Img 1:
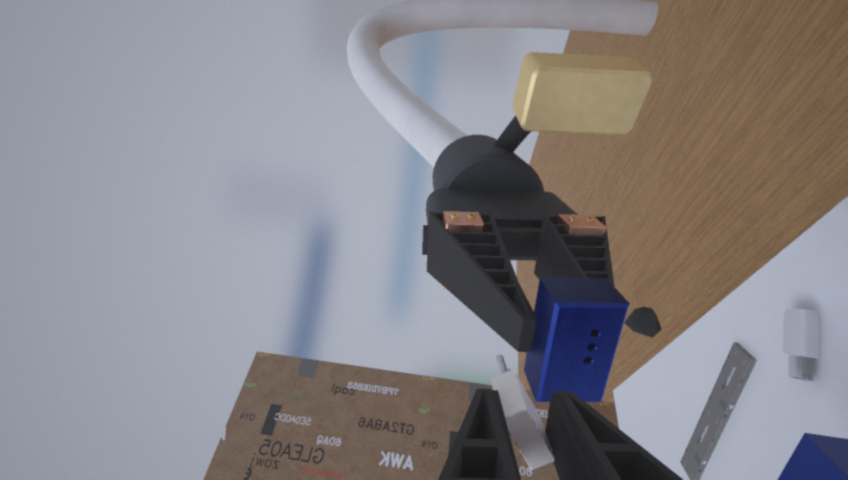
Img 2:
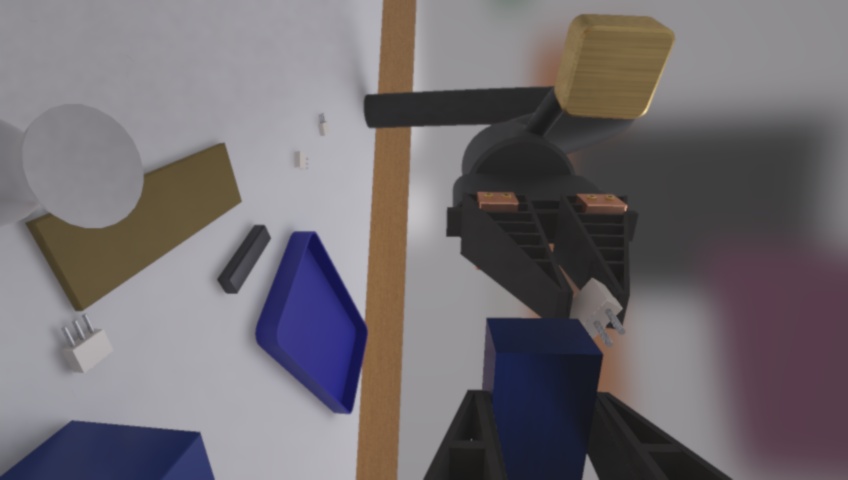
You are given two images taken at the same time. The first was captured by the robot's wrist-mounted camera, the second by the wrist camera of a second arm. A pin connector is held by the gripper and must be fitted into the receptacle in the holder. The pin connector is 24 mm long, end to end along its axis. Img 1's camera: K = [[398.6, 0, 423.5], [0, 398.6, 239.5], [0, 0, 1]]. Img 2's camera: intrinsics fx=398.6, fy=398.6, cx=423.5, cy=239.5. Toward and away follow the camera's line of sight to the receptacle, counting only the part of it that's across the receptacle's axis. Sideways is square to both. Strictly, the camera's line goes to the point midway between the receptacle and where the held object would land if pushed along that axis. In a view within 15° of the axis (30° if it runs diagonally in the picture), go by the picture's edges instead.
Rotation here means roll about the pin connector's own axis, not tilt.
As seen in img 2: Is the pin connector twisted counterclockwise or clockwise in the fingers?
clockwise
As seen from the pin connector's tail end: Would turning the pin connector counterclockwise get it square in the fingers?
no
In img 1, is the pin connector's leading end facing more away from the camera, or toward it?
away
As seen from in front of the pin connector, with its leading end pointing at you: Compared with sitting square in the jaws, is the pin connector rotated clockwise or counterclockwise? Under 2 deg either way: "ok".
clockwise
